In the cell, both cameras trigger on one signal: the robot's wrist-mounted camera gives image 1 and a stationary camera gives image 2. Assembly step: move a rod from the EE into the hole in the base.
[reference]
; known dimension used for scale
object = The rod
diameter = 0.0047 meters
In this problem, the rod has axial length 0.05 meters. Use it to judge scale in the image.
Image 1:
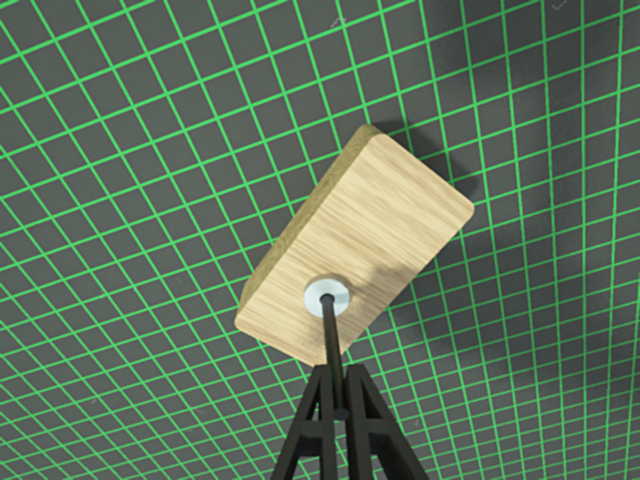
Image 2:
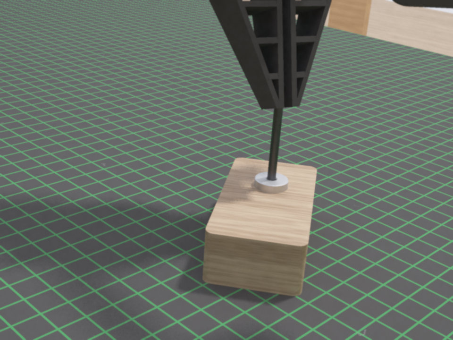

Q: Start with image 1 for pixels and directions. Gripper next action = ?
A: It's lined up and straight, so guide it straight in.
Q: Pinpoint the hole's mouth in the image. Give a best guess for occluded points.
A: (327, 299)
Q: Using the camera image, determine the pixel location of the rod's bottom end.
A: (327, 300)
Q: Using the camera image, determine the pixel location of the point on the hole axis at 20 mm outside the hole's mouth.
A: (331, 334)
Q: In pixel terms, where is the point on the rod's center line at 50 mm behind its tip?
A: (340, 414)
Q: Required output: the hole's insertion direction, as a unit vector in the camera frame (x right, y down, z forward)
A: [-0.05, -0.42, 0.91]
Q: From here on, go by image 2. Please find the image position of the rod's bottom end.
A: (271, 177)
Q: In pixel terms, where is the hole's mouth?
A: (271, 178)
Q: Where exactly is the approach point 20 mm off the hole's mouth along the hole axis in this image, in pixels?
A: (275, 143)
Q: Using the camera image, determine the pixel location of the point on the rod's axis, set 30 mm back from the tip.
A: (276, 124)
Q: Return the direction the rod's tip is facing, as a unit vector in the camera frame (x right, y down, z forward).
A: [-0.07, 0.91, 0.41]
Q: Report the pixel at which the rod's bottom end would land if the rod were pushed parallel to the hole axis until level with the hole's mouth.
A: (271, 178)
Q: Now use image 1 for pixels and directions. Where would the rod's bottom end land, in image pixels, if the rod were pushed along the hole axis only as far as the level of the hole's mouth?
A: (327, 300)
